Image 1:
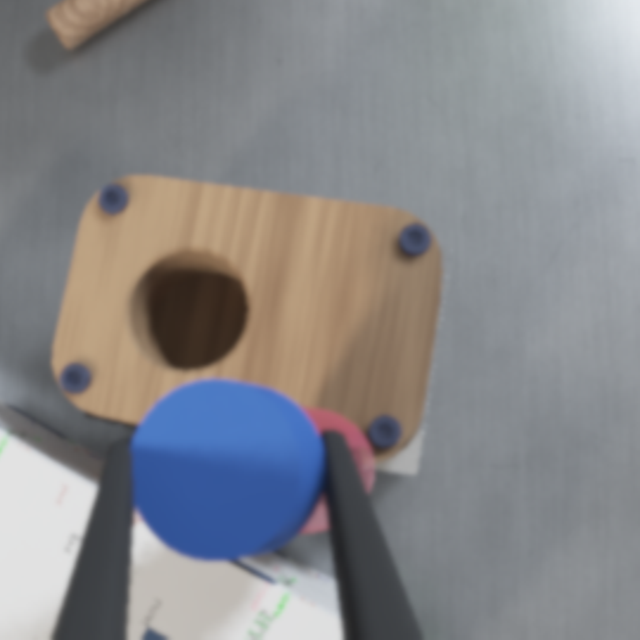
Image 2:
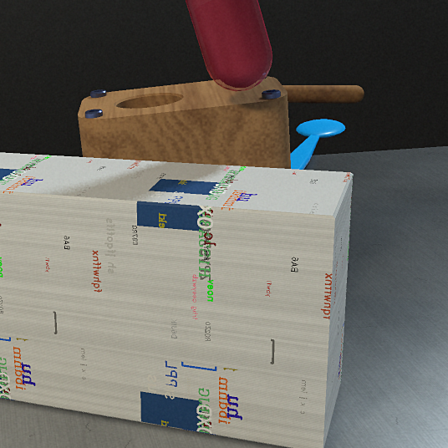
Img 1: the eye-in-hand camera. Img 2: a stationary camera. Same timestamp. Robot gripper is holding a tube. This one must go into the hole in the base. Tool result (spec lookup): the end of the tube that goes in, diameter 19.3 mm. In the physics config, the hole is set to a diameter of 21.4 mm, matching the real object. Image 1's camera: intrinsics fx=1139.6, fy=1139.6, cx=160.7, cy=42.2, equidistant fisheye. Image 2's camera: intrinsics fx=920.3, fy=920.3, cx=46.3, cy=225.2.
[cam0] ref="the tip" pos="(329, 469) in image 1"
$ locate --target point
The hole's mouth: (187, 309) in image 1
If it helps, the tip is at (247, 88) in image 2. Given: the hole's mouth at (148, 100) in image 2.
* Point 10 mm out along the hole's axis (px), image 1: (174, 300)
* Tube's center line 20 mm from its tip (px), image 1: (288, 470)
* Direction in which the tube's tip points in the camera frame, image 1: [0.44, 0.34, 0.83]
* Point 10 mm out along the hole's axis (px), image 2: (145, 69)
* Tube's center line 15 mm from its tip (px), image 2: (233, 40)
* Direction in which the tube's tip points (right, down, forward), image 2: [0.35, 0.88, 0.32]
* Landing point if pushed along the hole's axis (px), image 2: (248, 104)
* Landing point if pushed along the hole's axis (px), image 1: (332, 470)

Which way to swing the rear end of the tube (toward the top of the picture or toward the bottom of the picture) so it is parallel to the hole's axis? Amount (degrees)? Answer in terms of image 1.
1 degree up

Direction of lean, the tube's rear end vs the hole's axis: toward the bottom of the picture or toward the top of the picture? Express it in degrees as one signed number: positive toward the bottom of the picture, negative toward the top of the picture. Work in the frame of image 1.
1

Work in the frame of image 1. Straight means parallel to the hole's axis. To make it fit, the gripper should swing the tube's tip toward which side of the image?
Left

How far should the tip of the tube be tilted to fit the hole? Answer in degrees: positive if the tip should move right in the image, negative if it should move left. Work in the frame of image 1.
-13°

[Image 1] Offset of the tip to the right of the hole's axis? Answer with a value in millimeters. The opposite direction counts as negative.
24.3

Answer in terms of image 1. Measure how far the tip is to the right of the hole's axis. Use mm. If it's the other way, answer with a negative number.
24.3

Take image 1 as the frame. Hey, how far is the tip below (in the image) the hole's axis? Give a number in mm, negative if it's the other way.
28.6

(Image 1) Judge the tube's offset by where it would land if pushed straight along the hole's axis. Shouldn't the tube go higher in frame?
Yes

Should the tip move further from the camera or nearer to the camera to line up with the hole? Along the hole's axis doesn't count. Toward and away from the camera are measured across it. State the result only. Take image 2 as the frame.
Further

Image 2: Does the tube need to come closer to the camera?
No.

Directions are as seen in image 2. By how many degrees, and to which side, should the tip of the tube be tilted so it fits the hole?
12° to the left

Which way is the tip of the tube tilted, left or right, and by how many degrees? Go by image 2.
Right, 12 degrees
